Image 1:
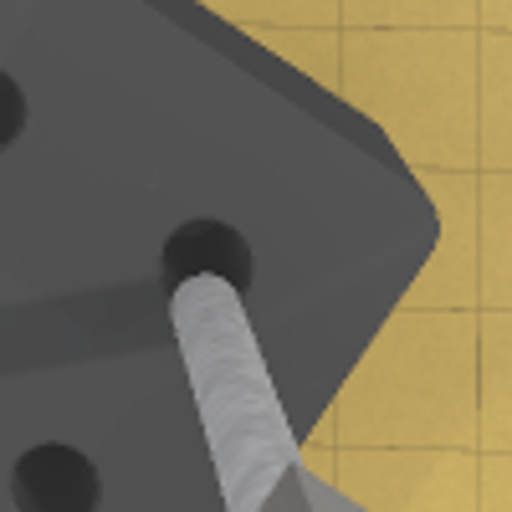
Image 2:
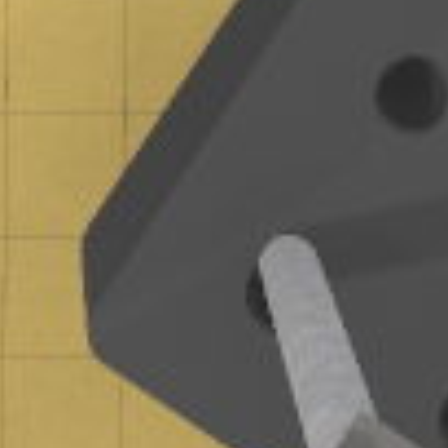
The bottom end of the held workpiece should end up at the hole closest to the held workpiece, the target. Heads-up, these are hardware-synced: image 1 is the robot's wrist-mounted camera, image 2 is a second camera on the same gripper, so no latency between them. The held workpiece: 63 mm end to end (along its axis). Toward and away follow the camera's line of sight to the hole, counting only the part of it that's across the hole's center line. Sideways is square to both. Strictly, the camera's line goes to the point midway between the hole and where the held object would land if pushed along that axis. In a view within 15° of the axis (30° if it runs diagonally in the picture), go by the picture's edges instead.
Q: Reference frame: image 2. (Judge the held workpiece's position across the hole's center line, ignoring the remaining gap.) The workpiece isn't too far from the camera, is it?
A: No, it isn't.
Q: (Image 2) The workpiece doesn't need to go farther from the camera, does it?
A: Yes, it does.
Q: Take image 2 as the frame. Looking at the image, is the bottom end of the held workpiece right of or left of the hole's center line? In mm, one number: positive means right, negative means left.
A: +1.2
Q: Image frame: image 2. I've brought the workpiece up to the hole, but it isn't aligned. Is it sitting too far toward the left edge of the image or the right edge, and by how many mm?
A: The right edge, 1.2 mm
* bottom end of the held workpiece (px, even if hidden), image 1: (204, 305)
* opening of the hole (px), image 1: (205, 265)
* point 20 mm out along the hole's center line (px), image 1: (235, 381)
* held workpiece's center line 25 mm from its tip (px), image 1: (259, 467)
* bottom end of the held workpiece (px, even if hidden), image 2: (287, 261)
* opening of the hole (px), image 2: (286, 293)
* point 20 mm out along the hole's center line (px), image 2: (332, 411)
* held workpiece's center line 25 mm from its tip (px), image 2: (334, 407)
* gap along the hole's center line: 0.2 mm
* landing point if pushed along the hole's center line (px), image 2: (287, 260)
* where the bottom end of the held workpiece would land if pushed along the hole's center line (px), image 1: (204, 304)
